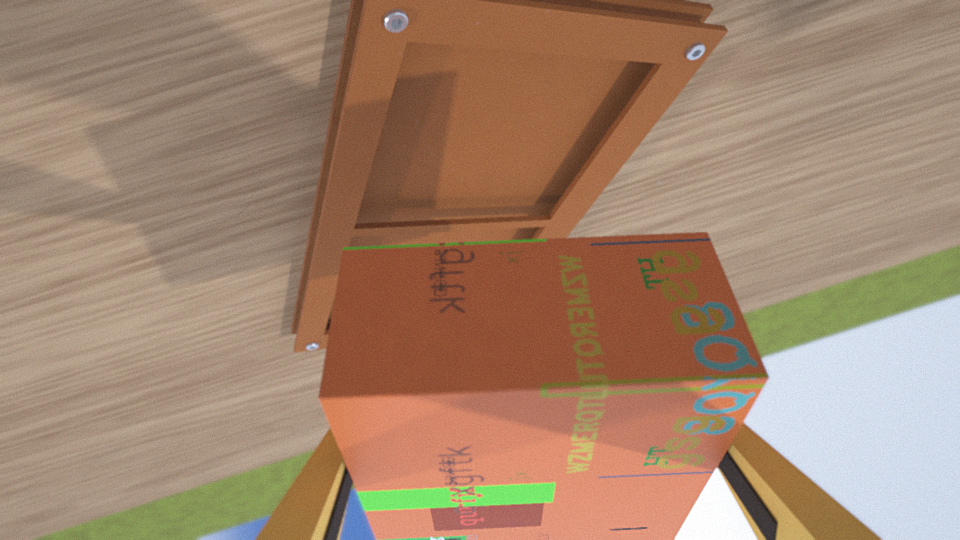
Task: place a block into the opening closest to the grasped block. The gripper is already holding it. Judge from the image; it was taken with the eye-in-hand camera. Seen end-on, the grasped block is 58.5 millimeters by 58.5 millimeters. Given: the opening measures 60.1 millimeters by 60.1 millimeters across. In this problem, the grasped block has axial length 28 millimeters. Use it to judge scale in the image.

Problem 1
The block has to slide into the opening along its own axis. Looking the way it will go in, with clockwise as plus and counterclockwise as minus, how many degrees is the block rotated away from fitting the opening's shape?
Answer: -19°

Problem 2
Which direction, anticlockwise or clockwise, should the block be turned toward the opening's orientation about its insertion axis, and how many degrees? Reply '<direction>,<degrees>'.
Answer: clockwise,19

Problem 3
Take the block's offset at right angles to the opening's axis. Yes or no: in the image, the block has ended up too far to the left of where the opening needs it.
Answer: Yes

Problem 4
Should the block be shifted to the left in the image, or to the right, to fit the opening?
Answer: It should be shifted to the right.

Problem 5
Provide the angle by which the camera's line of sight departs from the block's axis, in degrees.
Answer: 54

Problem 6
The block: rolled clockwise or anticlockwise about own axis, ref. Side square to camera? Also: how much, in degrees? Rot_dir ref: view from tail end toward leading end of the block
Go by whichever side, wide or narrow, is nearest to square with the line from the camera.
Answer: 5 degrees clockwise

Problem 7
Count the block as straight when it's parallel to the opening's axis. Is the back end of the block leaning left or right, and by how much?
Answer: Left, 10°

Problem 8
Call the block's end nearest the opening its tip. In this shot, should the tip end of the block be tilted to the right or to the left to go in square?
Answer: It should be tilted to the left.

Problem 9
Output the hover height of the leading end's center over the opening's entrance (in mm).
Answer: 50.8

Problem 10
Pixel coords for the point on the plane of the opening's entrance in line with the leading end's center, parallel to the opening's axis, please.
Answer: [453, 148]

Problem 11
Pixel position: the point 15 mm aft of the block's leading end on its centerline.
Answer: [527, 414]

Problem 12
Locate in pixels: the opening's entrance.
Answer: [496, 152]

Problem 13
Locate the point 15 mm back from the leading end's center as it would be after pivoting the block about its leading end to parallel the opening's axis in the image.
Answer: [545, 420]

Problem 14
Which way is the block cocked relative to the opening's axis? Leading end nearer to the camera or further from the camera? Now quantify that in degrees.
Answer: 19 degrees further

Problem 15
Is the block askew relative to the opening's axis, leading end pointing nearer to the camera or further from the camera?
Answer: further

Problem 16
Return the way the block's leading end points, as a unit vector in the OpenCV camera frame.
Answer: [-0.04, -0.73, 0.68]

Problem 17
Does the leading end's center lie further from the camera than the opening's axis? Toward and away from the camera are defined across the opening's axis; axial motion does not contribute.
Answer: no

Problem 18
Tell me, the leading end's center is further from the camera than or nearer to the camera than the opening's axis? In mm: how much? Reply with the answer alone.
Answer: 7.4 mm nearer

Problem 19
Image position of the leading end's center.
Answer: [520, 346]

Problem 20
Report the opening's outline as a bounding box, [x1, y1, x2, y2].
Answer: [353, 41, 662, 229]

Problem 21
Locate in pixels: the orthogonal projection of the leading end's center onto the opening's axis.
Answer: [568, 342]
